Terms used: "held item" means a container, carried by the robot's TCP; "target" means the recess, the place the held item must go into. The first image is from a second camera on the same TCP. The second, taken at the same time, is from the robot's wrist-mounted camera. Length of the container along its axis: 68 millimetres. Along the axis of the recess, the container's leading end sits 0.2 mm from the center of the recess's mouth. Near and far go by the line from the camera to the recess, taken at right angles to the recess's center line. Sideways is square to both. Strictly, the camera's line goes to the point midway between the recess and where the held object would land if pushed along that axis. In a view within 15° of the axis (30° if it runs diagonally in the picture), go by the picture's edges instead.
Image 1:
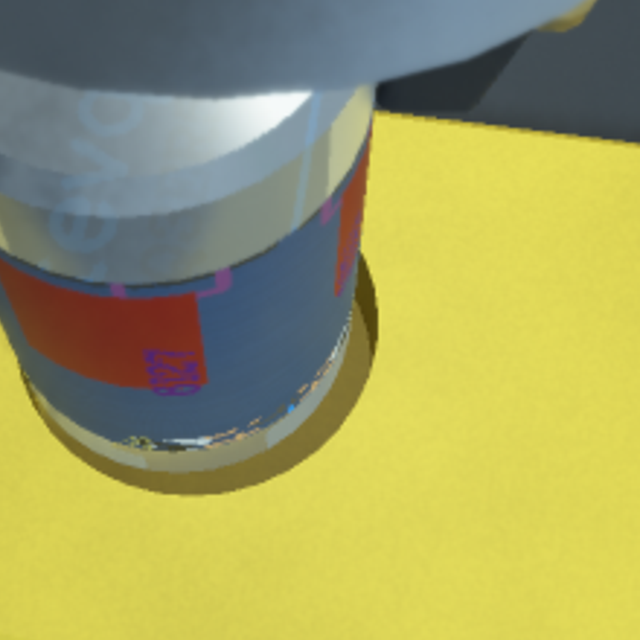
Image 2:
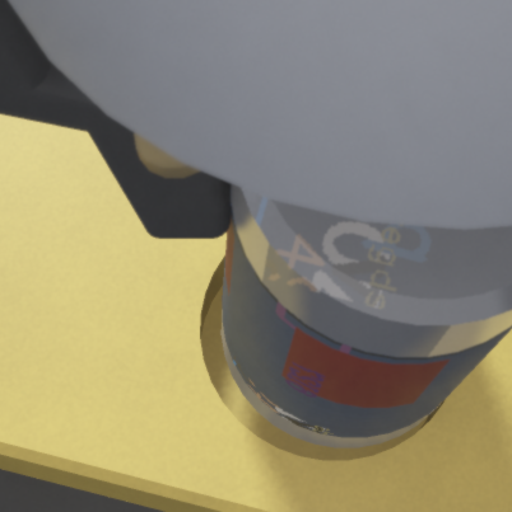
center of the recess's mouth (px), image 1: (195, 319)
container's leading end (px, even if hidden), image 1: (183, 317)
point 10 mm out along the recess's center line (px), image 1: (190, 285)
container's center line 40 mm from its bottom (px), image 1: (155, 152)
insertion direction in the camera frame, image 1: [0.14, 0.53, 0.84]
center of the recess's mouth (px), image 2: (333, 327)
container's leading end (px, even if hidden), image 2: (342, 329)
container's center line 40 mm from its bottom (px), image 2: (382, 238)
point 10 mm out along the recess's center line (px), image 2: (341, 308)
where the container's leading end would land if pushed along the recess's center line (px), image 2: (342, 329)
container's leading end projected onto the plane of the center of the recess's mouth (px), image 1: (183, 317)
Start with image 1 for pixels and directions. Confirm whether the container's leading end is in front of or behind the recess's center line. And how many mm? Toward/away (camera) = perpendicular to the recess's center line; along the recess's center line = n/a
0 mm
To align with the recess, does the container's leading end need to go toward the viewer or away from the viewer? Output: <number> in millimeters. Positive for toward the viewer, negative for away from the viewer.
0
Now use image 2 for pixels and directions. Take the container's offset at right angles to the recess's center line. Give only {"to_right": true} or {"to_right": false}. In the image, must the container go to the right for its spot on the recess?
{"to_right": false}
